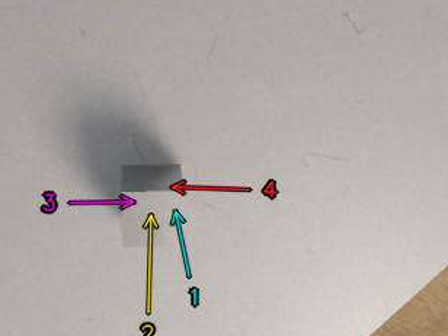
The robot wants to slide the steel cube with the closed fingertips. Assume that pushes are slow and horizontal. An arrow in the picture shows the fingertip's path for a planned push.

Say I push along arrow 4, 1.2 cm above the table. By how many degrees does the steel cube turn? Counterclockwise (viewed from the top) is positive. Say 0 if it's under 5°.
23
